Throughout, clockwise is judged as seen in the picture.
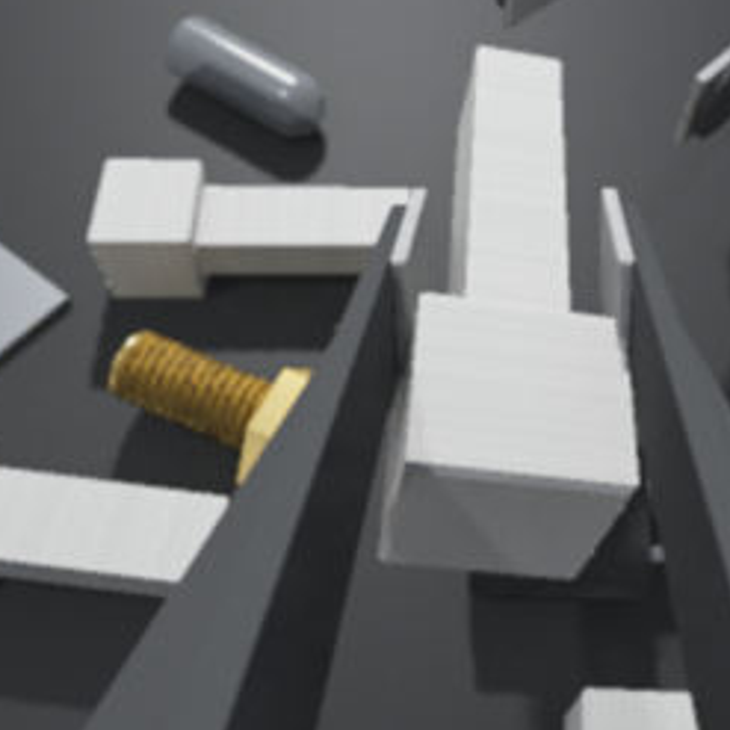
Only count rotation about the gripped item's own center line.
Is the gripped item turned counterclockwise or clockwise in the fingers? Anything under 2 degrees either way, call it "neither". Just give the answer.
Clockwise
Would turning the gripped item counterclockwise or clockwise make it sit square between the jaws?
Counterclockwise
